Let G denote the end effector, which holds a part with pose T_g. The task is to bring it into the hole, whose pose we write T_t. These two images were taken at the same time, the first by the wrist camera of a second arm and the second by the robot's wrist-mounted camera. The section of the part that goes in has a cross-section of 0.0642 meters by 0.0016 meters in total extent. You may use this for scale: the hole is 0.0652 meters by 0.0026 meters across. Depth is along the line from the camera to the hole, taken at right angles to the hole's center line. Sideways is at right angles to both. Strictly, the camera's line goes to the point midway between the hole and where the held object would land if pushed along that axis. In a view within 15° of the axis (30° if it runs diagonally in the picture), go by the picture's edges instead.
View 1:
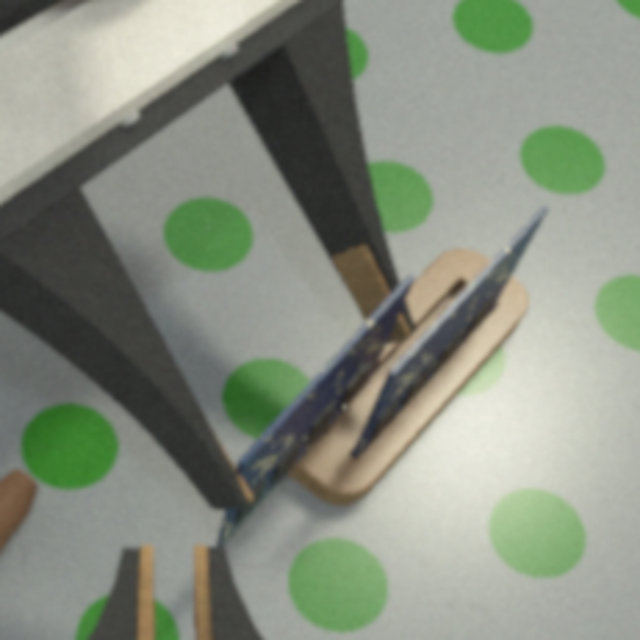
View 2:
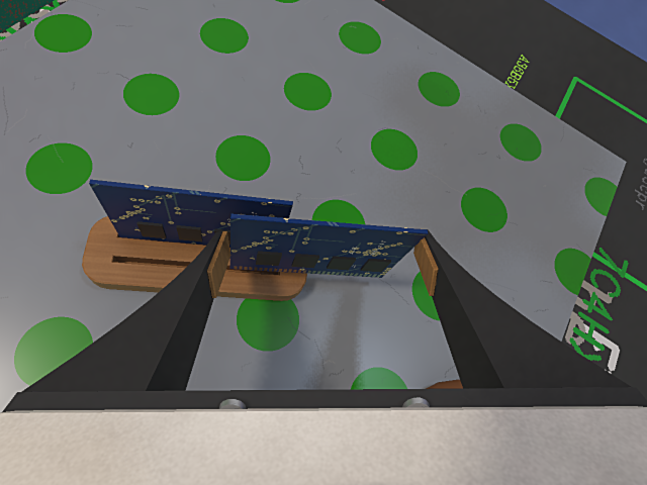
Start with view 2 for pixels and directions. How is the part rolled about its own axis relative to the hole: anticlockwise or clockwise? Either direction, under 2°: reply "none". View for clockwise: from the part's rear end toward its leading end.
none
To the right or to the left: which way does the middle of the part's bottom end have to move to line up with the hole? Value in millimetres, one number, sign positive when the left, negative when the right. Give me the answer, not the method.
44.3
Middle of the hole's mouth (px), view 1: [395, 353]
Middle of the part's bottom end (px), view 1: [295, 461]
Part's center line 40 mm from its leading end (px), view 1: [324, 381]
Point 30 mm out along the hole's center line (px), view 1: [423, 288]
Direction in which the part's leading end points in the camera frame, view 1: [-0.06, 0.37, 0.93]
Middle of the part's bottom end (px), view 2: [308, 271]
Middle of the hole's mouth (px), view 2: [198, 265]
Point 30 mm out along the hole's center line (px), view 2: [193, 235]
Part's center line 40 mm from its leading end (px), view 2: [328, 233]
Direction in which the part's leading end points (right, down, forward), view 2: [-0.19, 0.39, 0.90]
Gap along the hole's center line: 1.3 mm
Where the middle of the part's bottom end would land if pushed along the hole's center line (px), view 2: [307, 272]
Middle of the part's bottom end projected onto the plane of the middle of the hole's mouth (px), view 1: [294, 463]
